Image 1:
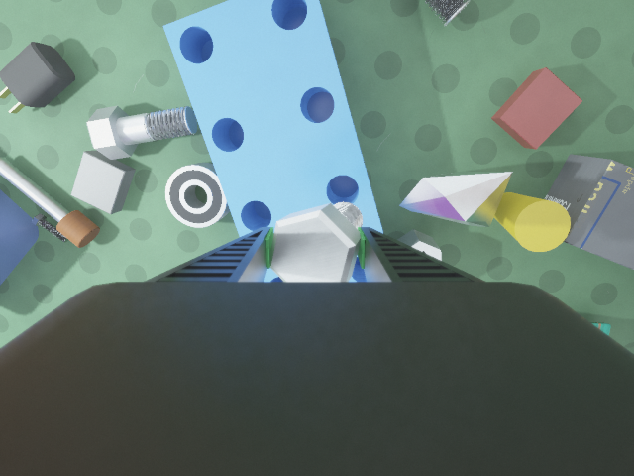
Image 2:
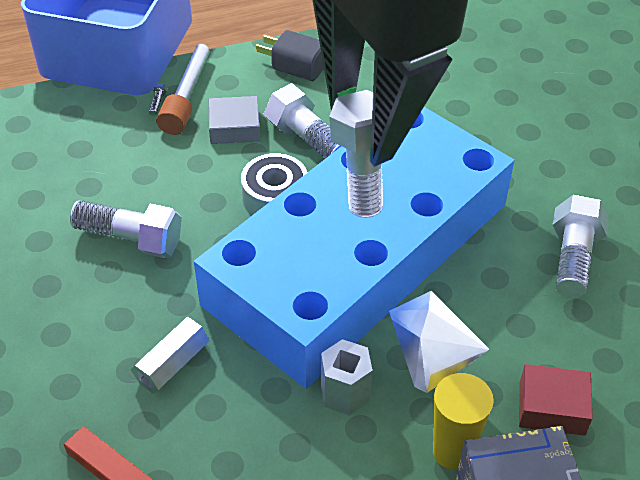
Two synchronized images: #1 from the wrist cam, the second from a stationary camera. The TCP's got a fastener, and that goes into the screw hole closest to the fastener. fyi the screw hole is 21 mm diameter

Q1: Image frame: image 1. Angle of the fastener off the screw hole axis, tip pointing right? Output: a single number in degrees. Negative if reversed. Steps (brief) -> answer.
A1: Tip at (345, 219)
50 mm back along its center line: (321, 243)
If it were straight, that would be at (341, 246)
The difference has a component of 20.1 px left
At about 2.41 px/mm, that's 20.1 / 2.41 = 8.3 mm
Its back end leans asin(8.3 / 50) = 10° that way, so its tip points right
=> 10
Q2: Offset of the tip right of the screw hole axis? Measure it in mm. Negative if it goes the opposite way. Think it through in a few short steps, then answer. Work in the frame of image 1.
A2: Tip at (345, 219), screw hole at (342, 191)
Gap along the axis ≈ 48.4 mm
Pushed straight in, it lands at (347, 203)
Its miss has a component of 4.9 px right
Scale that way ≈ 1.56 px/mm
Offset = 4.9 / 1.56 = 3.1 mm
=> 3.1
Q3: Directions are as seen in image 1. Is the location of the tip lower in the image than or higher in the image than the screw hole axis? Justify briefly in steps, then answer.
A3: Tip at (345, 219), screw hole at (342, 191)
Gap along the axis ≈ 48.4 mm
Pushed straight in, it lands at (347, 203)
Its miss has a component of 12.0 px down in the image
Scale that way ≈ 1.54 px/mm
Offset = 12.0 / 1.54 = 7.8 mm
=> lower
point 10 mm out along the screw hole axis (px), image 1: (341, 193)
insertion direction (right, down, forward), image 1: [0.09, -0.26, 0.96]
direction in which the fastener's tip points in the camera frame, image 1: [0.26, -0.24, 0.94]
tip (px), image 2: (366, 207)
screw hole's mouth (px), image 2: (371, 252)
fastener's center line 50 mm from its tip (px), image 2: (362, 136)
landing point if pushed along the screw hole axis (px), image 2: (363, 261)
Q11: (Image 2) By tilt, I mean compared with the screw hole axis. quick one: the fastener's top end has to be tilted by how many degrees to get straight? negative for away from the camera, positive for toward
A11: +8°
